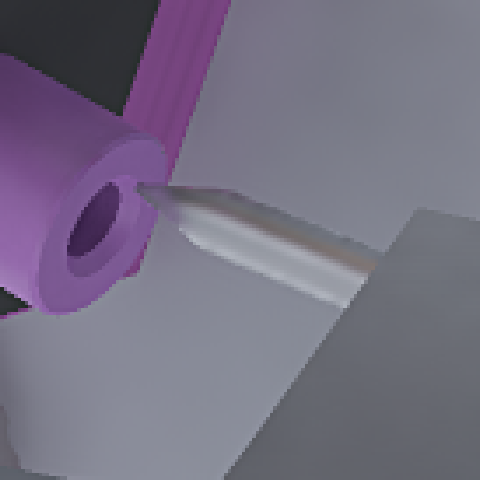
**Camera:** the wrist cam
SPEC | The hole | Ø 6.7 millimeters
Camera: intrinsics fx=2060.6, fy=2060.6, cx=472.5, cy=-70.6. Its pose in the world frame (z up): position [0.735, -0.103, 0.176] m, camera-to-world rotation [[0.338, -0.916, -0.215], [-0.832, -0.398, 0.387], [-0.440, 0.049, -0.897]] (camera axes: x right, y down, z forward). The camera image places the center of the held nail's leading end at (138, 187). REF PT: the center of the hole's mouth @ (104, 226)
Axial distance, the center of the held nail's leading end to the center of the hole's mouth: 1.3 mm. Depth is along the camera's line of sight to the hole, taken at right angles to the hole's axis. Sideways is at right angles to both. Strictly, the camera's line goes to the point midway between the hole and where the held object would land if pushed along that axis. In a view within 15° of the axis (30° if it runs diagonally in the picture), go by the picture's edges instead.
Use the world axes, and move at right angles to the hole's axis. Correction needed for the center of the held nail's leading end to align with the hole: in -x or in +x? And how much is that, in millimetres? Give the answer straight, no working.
4.1 mm -x
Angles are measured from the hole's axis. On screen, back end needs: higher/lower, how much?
Lower, 6.3°
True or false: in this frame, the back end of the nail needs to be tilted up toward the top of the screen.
False
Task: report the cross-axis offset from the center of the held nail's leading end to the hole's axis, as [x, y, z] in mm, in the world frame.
[-4.1, 0.0, 0.8]
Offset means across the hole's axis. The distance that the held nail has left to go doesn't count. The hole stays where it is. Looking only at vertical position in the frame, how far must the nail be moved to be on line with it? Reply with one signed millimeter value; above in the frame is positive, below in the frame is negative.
-4.0 mm
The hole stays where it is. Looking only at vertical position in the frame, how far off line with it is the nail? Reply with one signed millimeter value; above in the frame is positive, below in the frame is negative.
+4.0 mm
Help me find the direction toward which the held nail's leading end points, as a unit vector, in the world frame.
[-0.13, 0.99, -0.01]
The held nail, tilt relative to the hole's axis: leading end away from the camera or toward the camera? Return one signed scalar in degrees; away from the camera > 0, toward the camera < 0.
+3.7
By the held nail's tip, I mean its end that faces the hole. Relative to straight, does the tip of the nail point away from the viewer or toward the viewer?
away
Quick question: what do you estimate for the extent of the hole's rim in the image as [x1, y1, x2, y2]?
[76, 189, 131, 264]
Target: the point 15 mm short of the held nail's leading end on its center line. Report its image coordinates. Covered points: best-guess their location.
(291, 251)
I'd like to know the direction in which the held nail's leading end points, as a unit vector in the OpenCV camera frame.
[-0.86, -0.28, 0.42]
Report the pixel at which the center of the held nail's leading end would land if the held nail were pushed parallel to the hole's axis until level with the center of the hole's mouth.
(125, 180)
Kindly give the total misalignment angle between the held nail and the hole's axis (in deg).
7.4
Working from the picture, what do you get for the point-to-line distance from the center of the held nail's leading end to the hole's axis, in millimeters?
4.2
